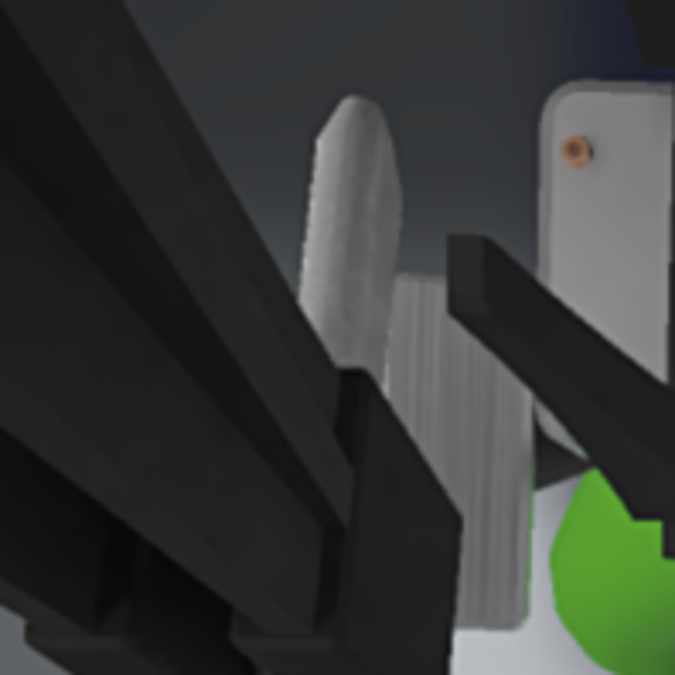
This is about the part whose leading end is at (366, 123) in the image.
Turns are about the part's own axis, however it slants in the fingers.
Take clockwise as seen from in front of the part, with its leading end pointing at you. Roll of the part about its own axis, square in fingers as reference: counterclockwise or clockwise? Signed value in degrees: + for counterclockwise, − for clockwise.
5.2
